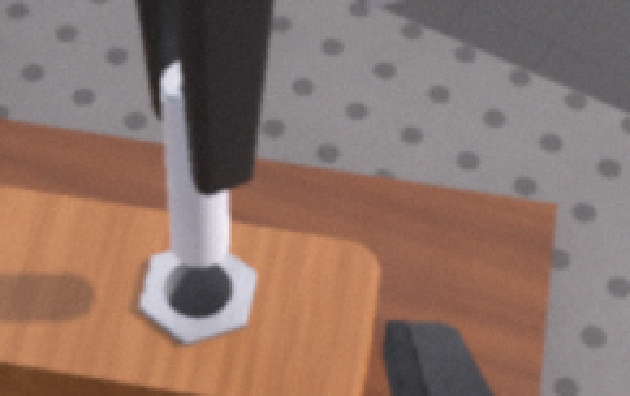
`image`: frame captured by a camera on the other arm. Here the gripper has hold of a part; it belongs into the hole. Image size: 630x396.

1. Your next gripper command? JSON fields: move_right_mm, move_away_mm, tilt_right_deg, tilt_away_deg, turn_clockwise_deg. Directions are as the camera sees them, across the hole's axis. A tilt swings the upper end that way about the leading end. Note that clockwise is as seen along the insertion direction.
{"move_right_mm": -0.5, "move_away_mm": 0.5, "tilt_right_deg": 0, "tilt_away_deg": 0, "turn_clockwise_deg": 0}
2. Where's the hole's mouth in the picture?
[198, 288]
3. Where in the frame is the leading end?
[199, 243]
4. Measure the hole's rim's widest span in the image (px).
70 px
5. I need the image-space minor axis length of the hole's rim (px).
59 px
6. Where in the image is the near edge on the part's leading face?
[200, 267]
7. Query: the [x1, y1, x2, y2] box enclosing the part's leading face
[170, 219, 228, 267]
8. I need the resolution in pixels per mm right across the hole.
4.9
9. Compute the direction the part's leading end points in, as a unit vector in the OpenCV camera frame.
[-0.01, 0.62, 0.79]
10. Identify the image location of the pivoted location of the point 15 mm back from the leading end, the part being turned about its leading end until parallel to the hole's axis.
[198, 198]
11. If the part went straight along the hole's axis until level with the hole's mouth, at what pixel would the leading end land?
[200, 290]
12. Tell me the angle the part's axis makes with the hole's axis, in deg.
0°
